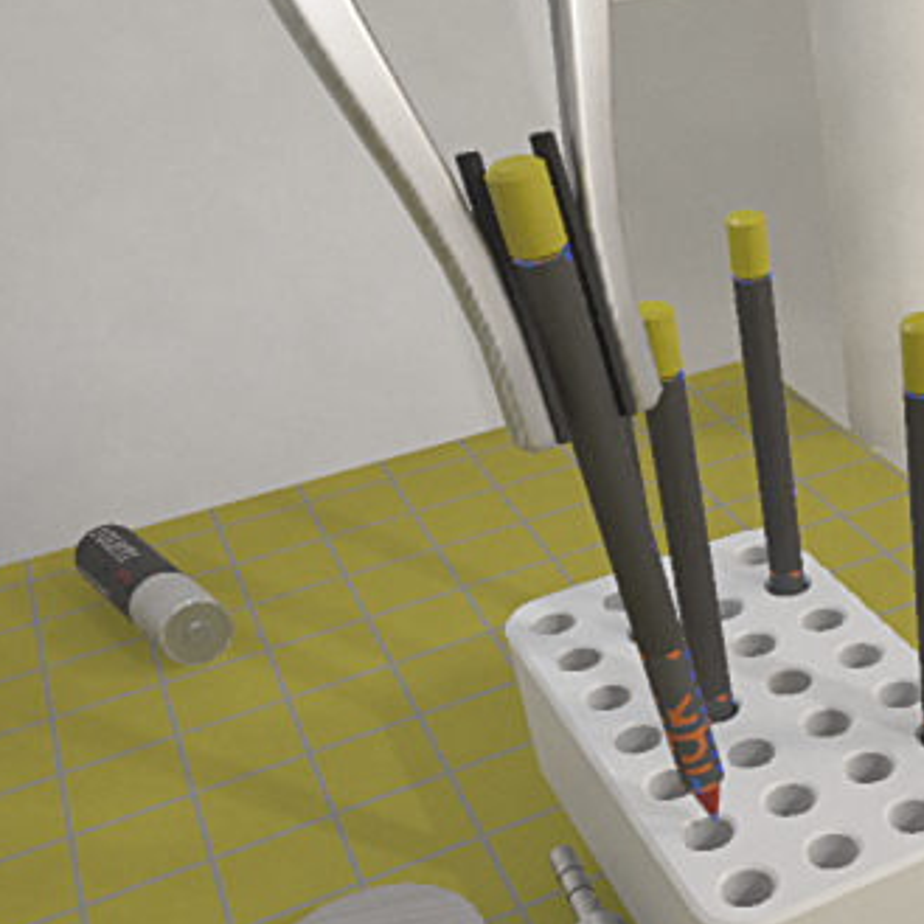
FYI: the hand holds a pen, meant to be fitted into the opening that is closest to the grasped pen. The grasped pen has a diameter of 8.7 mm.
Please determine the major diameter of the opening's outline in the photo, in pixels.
52 px
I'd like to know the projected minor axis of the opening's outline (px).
34 px
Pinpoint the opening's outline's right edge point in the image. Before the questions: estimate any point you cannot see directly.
(733, 825)
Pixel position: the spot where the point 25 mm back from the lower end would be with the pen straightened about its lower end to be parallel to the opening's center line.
(699, 722)
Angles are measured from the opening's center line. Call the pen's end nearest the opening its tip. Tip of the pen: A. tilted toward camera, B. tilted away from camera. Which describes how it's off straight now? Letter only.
B
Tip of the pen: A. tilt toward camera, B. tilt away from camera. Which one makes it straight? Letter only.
A
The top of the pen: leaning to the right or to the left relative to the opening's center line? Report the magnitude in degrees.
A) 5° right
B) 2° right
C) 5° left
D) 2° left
C
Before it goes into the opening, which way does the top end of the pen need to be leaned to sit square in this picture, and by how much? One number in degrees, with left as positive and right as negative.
-5°
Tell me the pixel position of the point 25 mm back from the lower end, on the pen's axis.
(687, 729)
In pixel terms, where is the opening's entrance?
(707, 830)
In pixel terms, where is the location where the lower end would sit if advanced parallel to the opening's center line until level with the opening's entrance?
(716, 825)
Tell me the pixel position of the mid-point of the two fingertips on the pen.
(592, 428)
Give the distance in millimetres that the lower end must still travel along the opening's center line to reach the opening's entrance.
1.3 mm
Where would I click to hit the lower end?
(716, 821)
